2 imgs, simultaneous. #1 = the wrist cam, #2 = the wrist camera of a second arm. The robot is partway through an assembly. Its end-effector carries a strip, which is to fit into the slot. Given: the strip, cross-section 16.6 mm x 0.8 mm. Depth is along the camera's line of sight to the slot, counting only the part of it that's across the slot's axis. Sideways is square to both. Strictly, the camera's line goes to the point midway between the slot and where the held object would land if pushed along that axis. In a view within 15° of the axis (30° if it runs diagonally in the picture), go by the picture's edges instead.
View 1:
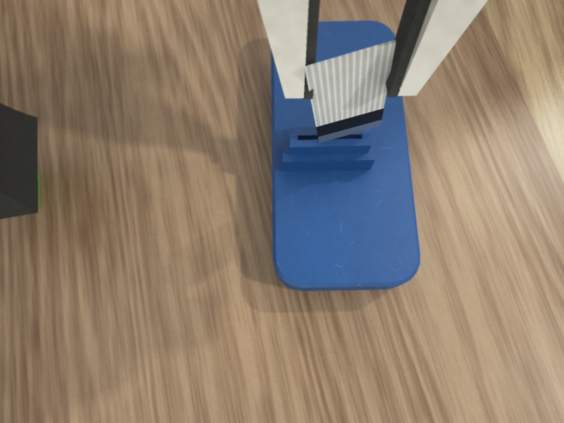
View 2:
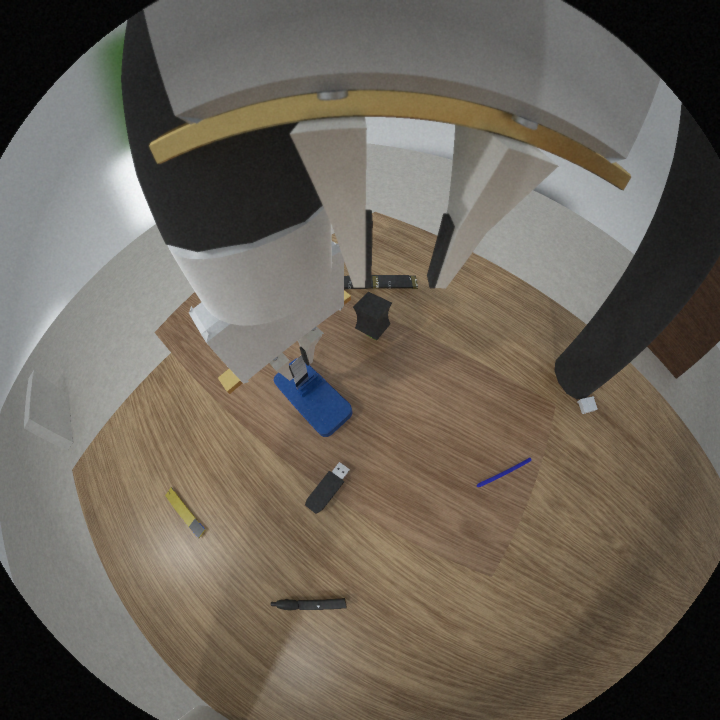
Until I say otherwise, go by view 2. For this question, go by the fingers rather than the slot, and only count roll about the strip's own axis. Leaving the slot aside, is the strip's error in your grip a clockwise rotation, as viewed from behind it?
No

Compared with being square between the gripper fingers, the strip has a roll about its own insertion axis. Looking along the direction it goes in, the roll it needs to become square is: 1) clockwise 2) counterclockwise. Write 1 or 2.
1

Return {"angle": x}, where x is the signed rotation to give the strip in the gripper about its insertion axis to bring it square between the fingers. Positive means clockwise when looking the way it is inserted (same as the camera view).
{"angle": 12}

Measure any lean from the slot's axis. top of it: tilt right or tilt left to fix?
left

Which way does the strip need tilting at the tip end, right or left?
Right

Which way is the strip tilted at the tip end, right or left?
Left

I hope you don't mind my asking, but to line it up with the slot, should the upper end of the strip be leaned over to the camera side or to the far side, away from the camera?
Camera side

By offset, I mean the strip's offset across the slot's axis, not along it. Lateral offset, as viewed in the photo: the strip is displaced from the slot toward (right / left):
Left

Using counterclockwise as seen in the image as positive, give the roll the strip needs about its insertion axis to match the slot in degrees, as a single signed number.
-11

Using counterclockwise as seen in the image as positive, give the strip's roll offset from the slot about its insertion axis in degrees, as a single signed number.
11

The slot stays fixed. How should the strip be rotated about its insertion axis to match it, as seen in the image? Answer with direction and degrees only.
clockwise 11 degrees

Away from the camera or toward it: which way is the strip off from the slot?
toward
